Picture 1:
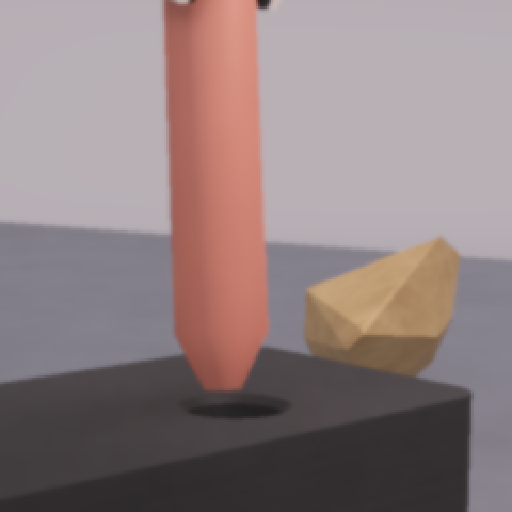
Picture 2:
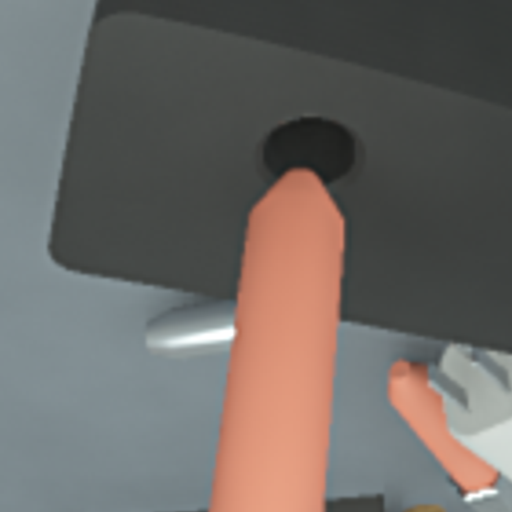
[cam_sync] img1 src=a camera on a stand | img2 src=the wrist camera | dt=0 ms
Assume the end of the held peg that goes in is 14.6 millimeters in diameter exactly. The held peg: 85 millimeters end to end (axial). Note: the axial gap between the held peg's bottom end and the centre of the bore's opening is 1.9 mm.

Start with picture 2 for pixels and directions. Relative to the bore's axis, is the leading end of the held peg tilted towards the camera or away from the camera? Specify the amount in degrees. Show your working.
If it were straight, the held peg would be seen about 43° from end-on
It's seen about 50° from end-on
Its back end leans 50 - 43 = 7° away from the camera, so its leading end points towards the camera
Answer: 7 degrees towards

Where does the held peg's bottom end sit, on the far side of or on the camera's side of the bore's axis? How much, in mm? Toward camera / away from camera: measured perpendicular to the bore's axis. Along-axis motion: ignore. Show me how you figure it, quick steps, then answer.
Picture 2: leading end at (301, 181), bore at (310, 158)
Picture 1: leading end at (222, 389), bore at (234, 405)
Let g be the gap along the axis, d the offset away from picture 2's camera, and s the offset to the right in picture 2
s ≈ -1.6 mm
In picture 2 it looks 3.5 mm out along the axis: 0.66 g + 0.75 d + 0.01 s = 3.5
In picture 1 it looks 2.5 mm out along the axis: 0.97 g + 0.1 d - 0.2 s = 2.5
Solving: g = 1.9 mm, d = 3.0 mm
Answer: 3.0 mm to the far side

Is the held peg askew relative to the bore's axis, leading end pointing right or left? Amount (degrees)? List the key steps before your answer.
Leading end at (301, 181)
50 mm back along its center line: (270, 475)
If it were straight, that would be at (312, 457)
The difference has a component of 44.5 px left
At about 7.81 px/mm, that's 44.5 / 7.81 = 5.7 mm
Its back end leans asin(5.7 / 50) = 7° that way, so its leading end points right
Answer: 7 degrees right
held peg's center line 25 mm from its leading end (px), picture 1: (217, 228)
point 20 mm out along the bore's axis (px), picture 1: (236, 276)
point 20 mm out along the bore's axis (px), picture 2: (315, 251)
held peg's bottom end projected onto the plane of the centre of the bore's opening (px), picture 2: (300, 173)
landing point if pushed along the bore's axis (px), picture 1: (222, 401)

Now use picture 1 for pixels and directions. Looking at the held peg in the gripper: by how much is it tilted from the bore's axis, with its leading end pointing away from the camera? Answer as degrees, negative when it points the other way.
-9
